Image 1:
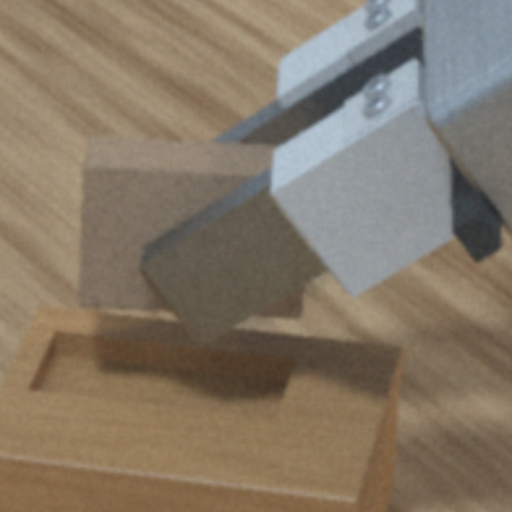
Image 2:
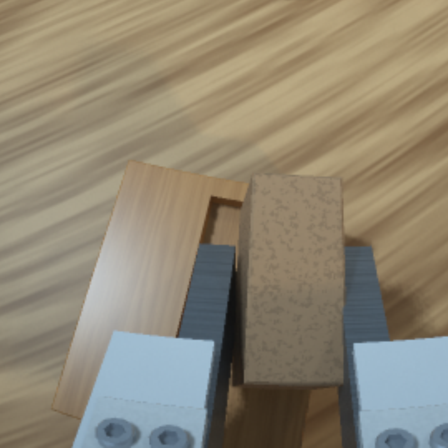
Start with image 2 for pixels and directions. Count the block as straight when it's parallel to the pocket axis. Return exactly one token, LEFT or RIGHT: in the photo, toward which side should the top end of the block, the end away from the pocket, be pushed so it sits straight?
LEFT

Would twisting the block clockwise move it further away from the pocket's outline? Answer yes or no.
No

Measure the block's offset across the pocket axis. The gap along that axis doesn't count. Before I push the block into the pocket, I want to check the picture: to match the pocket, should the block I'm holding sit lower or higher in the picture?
higher

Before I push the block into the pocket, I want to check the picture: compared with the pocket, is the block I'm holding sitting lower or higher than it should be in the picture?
lower

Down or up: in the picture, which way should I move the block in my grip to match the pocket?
up

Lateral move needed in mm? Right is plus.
-10.2 mm

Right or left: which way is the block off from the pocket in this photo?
It's off to the right.
